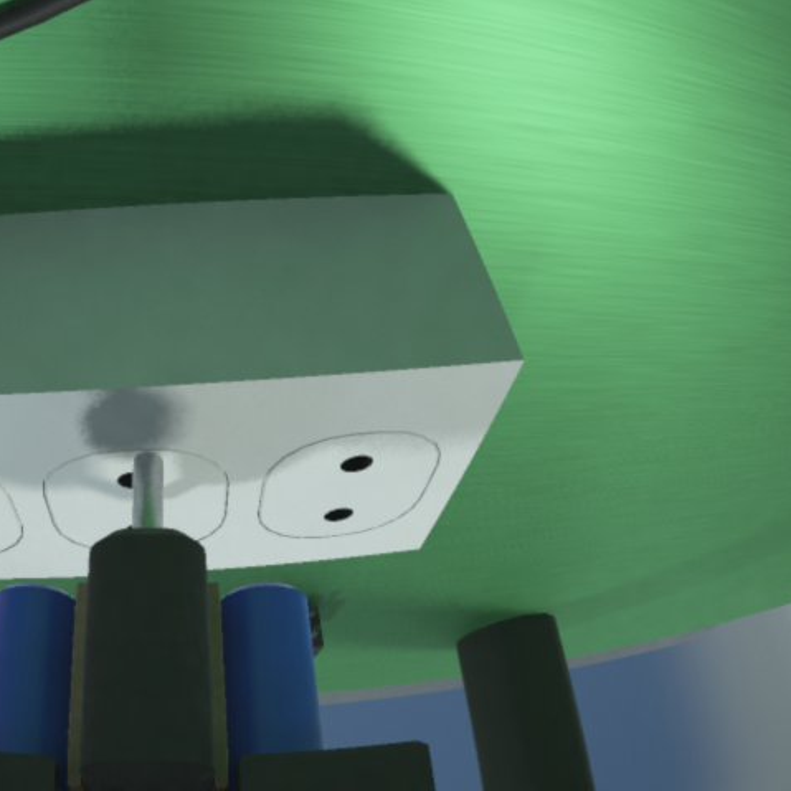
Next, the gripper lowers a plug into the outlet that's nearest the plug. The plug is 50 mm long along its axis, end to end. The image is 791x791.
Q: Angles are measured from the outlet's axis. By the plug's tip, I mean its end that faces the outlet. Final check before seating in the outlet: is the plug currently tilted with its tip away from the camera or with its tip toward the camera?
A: It is tilted with its tip 6° away from the camera.
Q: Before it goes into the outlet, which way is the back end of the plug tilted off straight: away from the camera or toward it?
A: The back end is tilted 6° toward the camera.
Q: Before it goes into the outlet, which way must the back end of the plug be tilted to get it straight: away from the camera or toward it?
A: The back end must be tilted 6° away from the camera.
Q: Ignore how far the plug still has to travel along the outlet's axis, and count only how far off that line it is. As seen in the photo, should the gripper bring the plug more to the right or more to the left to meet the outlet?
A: It should bring it more to the left.
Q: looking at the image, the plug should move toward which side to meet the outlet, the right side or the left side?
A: the left side
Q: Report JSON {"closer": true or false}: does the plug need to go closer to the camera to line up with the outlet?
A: {"closer": false}
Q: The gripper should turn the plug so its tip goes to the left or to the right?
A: So the tip goes to the left.
